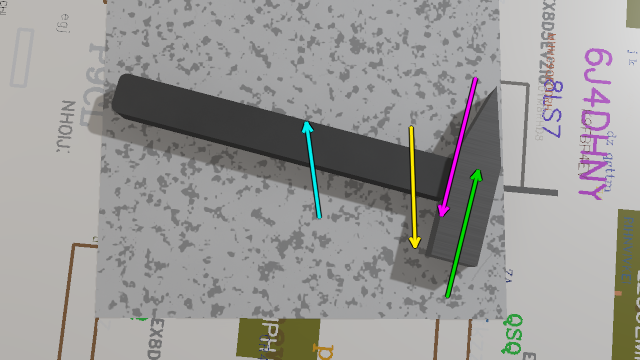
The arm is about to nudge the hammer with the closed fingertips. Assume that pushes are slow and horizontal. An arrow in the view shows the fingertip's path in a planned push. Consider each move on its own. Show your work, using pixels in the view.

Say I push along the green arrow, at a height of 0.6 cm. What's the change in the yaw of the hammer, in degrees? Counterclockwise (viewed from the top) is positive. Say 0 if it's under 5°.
Center of mass: (445, 185)
Path: (447, 296) to (478, 171)
Looking along the push, its line passes 2.0 cm right of the center of mass.
Pushing on the right turns it counterclockwise.
Answer: 26

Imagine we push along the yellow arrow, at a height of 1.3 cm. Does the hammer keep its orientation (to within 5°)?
Center of mass: (445, 185)
Path: (411, 127) to (415, 246)
Looking along the push, its line passes 2.2 cm right of the center of mass.
Pushing on the right turns it counterclockwise.
Answer: No.
